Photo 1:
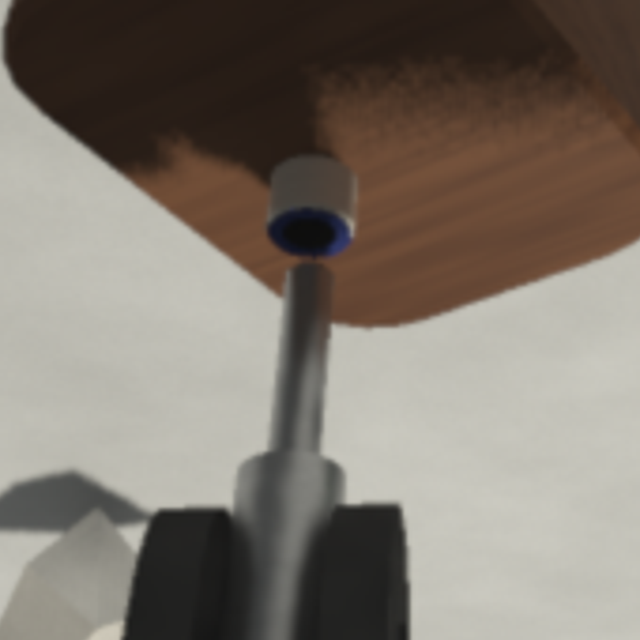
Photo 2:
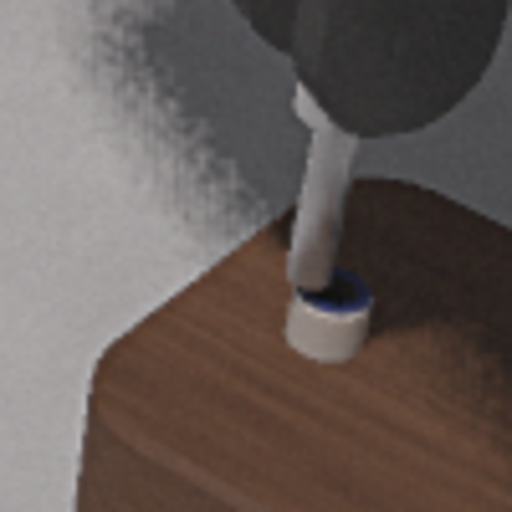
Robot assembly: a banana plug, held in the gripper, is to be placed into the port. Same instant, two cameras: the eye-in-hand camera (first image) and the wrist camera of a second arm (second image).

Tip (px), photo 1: x=311, y=270
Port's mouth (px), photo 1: x=309, y=233
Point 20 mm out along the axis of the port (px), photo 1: x=287, y=462
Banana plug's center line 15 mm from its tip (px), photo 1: x=295, y=438
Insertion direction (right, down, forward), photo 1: [0.00, -0.73, 0.69]
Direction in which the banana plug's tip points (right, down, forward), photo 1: [0.00, -0.73, 0.69]
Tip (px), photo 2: x=307, y=281
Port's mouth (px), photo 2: x=334, y=290
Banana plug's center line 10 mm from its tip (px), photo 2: x=326, y=189
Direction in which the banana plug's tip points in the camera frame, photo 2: [-0.12, 0.75, 0.65]
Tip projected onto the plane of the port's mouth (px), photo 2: x=304, y=295
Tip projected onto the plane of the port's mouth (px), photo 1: x=312, y=254
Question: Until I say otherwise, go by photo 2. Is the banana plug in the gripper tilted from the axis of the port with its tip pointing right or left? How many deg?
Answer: 0.0°
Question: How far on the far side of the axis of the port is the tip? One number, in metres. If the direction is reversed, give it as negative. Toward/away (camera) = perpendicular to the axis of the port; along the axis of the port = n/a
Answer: -0.0015
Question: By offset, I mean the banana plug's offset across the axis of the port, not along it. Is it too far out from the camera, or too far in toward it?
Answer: Too far in toward the camera, 1.5 mm.
